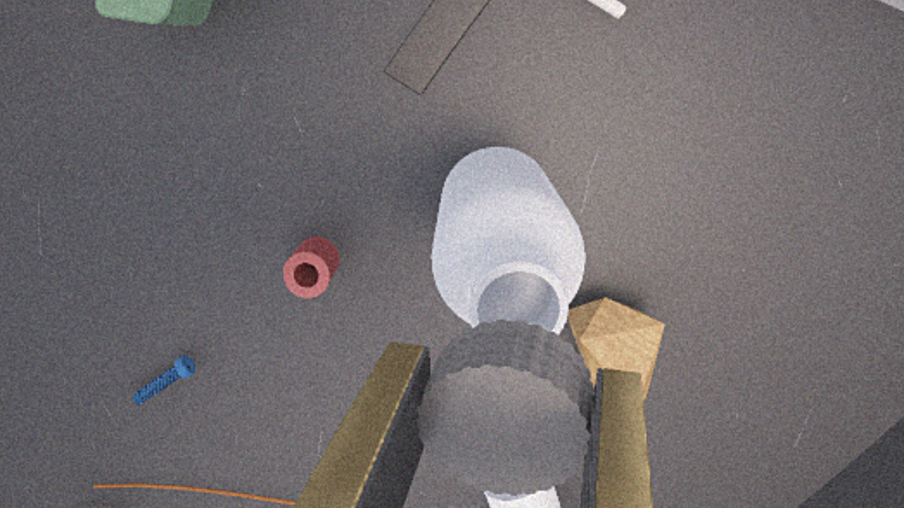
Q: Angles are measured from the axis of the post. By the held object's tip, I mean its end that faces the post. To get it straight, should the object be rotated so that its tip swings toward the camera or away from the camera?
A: Away from the camera
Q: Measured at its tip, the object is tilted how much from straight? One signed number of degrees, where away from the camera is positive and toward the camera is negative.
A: -7°
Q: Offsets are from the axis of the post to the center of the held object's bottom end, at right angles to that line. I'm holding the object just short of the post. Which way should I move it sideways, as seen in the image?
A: Right.
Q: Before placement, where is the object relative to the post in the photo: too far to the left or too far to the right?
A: It's too far to the left.
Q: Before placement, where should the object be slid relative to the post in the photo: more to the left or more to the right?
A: It should be slid more to the right.
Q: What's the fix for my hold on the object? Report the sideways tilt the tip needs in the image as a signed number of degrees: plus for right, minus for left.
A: -14°
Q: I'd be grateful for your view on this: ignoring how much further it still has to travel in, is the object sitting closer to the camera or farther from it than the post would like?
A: farther
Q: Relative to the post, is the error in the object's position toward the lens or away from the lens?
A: Away from the lens
